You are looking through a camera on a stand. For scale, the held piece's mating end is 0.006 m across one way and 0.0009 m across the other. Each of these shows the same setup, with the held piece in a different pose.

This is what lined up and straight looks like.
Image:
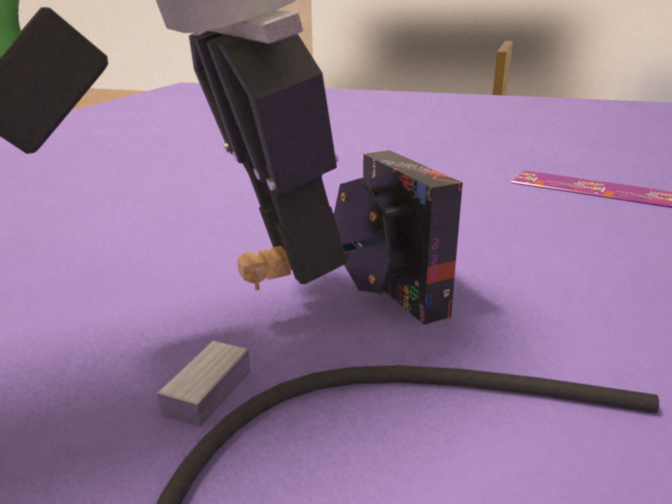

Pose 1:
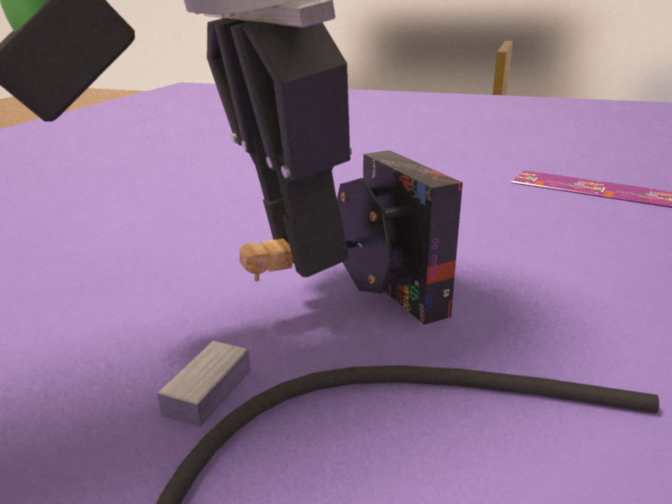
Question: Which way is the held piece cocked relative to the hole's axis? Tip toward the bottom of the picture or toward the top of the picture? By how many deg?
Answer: Down, 3°

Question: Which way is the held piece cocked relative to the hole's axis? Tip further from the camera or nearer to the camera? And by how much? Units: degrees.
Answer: Further, 4°

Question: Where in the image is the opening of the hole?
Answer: (358, 244)

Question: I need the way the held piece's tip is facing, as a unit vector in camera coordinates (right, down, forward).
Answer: [0.88, -0.13, 0.45]

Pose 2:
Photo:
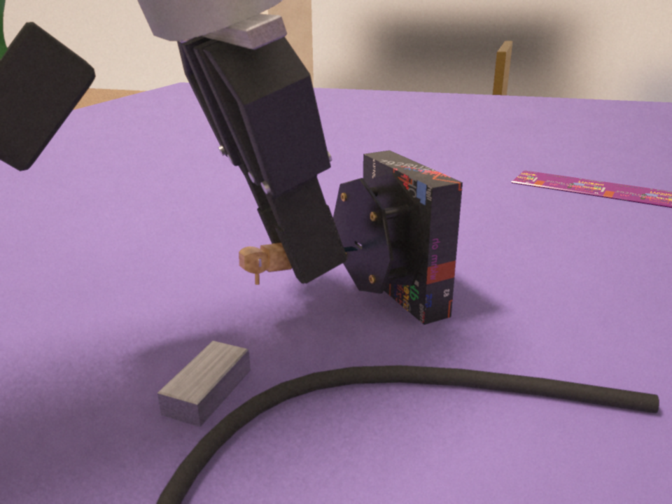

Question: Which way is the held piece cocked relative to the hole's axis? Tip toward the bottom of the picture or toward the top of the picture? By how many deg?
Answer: Down, 5°

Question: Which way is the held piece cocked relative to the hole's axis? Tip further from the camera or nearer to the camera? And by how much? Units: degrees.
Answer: Further, 2°

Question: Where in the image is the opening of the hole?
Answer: (358, 244)

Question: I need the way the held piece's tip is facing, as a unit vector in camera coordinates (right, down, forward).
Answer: [0.90, -0.10, 0.43]

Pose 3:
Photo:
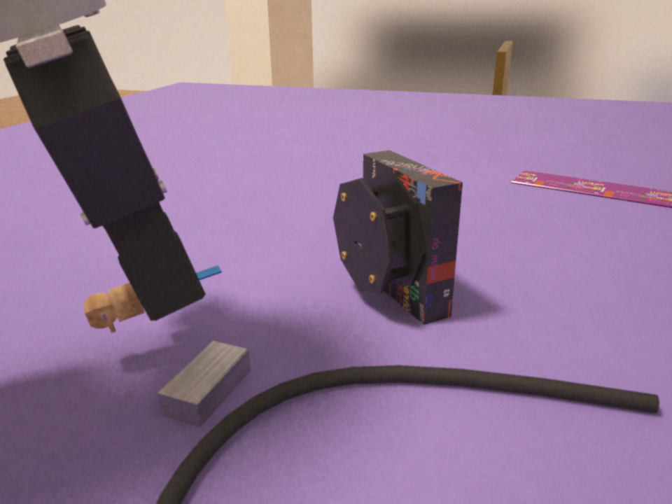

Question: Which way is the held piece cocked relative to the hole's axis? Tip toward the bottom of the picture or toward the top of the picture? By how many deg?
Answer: Up, 7°

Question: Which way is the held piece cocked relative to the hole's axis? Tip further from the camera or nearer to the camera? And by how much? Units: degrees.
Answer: Nearer, 4°

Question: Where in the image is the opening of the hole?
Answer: (358, 244)

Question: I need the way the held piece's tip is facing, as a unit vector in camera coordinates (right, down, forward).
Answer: [0.89, -0.32, 0.32]

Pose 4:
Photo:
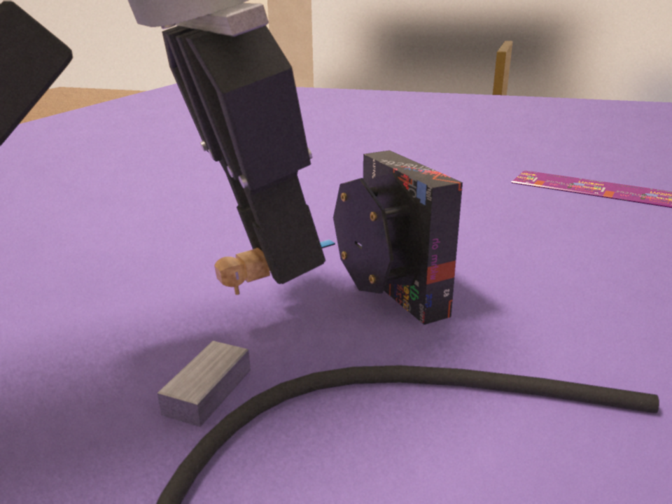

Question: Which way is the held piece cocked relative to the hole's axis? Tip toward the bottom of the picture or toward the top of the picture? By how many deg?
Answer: Up, 4°

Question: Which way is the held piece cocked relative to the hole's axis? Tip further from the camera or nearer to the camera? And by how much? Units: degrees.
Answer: Further, 1°

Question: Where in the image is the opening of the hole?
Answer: (358, 244)

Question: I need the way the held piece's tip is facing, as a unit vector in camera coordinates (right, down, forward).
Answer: [0.87, -0.26, 0.41]

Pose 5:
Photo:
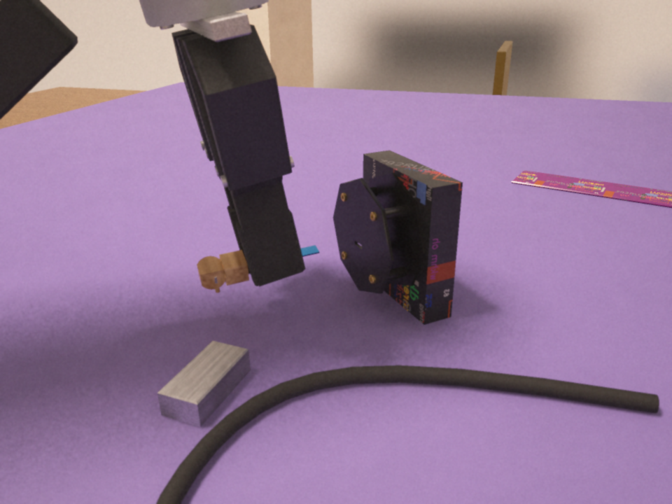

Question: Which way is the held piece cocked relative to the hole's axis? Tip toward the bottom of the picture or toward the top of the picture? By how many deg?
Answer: Up, 1°

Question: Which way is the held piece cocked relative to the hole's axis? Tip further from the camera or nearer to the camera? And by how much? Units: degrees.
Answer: Nearer, 7°

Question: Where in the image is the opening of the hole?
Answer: (358, 244)

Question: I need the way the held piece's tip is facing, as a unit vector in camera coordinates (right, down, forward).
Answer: [0.94, -0.21, 0.28]

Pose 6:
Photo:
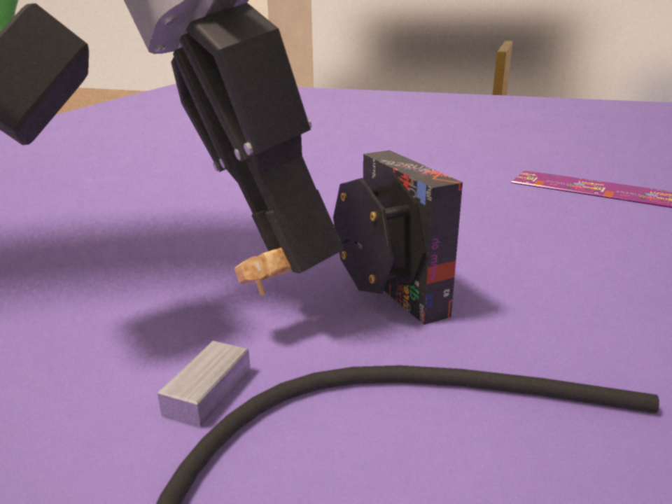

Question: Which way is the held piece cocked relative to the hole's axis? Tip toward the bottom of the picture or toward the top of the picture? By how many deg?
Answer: Up, 5°

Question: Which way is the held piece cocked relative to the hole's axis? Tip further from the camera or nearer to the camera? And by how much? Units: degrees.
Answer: Further, 7°

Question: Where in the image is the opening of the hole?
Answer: (358, 244)

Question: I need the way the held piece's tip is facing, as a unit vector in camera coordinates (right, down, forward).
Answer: [0.82, -0.26, 0.50]

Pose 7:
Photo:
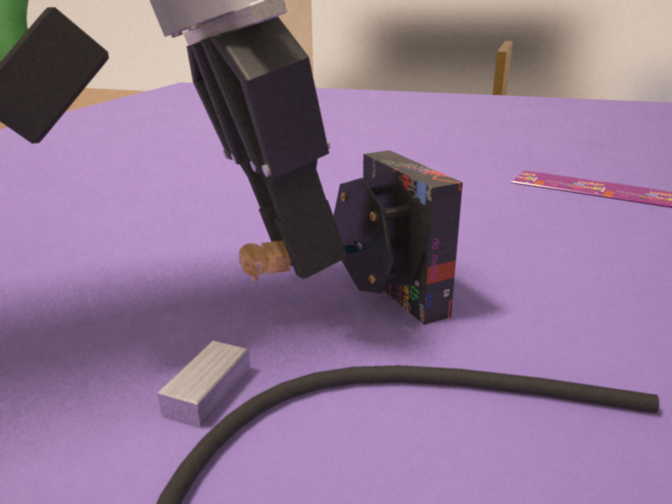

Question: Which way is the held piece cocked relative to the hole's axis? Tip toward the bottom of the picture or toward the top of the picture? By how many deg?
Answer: Down, 5°

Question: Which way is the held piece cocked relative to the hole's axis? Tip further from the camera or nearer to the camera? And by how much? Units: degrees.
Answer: Nearer, 1°

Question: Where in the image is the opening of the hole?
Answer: (358, 244)

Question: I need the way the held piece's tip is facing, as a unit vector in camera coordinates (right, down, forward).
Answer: [0.92, -0.10, 0.37]
